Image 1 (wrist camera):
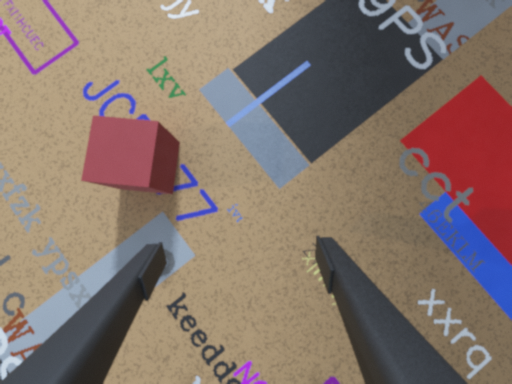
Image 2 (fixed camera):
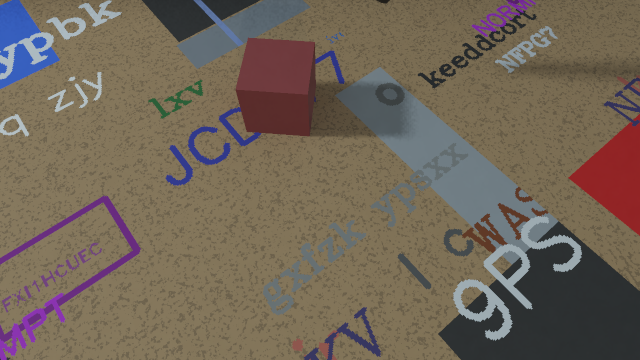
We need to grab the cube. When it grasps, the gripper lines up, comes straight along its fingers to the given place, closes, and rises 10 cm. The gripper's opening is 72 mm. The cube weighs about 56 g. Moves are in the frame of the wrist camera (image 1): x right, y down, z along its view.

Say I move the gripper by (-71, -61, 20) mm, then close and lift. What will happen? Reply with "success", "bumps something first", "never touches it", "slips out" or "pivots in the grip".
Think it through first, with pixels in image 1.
Open fingertips: (51, 133) and (179, 128)
Their height above the table: 47 mm
Way in: clear.
Between the pads: nothing. They close 5 mm short of it.
Answer: never touches it
